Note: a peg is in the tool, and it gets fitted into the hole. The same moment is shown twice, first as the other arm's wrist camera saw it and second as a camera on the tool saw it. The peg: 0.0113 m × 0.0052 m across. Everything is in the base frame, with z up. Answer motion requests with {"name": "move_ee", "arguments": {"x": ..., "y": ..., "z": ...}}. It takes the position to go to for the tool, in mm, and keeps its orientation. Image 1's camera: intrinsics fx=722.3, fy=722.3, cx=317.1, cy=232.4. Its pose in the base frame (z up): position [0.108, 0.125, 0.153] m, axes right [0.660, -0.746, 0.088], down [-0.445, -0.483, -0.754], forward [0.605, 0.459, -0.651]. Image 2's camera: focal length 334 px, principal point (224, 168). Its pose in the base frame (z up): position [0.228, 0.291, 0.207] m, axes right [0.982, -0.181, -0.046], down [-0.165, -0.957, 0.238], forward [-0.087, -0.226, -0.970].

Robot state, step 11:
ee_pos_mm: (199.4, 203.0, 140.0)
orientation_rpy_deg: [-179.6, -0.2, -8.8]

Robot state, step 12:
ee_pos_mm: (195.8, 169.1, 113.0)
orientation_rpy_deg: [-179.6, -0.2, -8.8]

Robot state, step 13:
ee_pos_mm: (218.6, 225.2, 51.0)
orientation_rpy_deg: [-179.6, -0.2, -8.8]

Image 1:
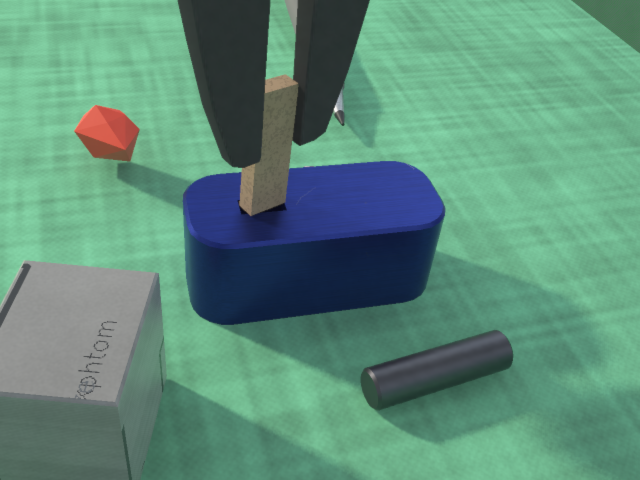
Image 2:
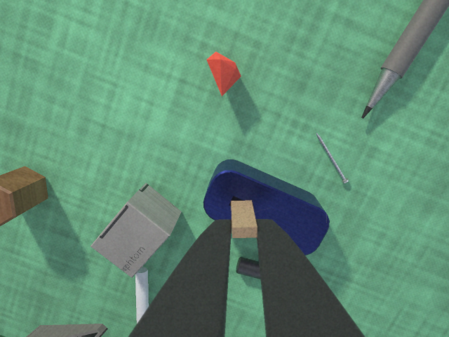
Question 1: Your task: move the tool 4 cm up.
{"name": "move_ee", "arguments": {"x": 218.6, "y": 225.2, "z": 91.0}}

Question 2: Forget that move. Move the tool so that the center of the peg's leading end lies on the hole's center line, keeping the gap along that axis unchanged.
{"name": "move_ee", "arguments": {"x": 218.4, "y": 225.2, "z": 51.0}}
